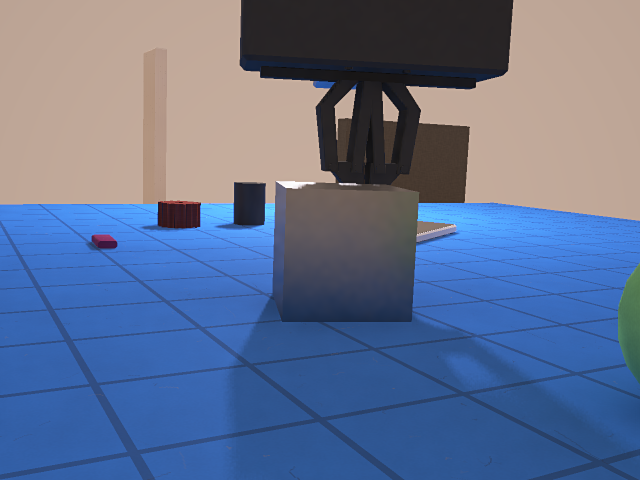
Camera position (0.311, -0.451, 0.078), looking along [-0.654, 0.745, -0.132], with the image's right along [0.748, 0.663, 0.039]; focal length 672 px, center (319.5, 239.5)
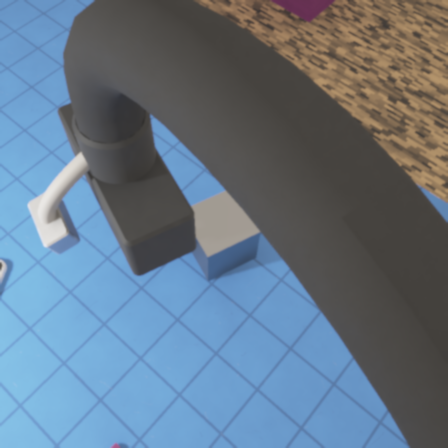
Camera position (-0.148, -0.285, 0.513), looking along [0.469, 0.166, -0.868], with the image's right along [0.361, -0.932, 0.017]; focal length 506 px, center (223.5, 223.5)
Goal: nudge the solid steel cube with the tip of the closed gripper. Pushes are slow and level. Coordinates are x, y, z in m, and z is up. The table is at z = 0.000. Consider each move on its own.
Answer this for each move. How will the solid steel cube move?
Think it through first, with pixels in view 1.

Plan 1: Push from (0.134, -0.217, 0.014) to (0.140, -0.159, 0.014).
Center of mass: (339, 247)
Path: (365, 299) to (446, 285)
Looking along the push, its line passes 0.038 m right of the center of mass.
Pushing on the right turns it counterclockwise.
Answer: It slides, and turns counterclockwise by about 30° (seen from above).

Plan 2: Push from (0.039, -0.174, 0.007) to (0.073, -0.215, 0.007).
Center of mass: (339, 247)
Path: (282, 271) to (272, 289)
Looking along the push, its line passes 0.033 m right of the center of mass.
Pushing on the right turns it counterclockwise.
Answer: It slides, and turns counterclockwise by about 20° (seen from above).
